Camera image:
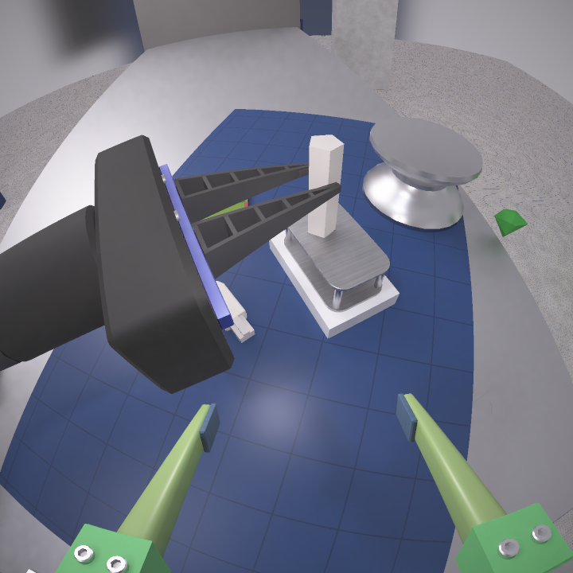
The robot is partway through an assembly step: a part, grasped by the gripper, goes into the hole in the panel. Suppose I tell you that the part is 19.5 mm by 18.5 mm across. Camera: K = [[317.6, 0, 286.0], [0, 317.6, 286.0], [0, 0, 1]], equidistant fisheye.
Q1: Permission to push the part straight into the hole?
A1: Yes. It's lined up and straight, so push it straight in.

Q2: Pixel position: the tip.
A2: [320, 227]

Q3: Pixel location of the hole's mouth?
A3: [320, 228]

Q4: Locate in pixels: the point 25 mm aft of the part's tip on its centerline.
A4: [322, 199]

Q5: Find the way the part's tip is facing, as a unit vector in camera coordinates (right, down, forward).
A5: [0.03, 0.57, 0.82]

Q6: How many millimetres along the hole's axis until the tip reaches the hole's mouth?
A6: 1.0 mm

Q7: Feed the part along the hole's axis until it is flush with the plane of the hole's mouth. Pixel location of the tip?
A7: [320, 228]

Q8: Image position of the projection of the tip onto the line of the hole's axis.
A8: [320, 227]

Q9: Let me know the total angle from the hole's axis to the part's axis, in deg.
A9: 0°
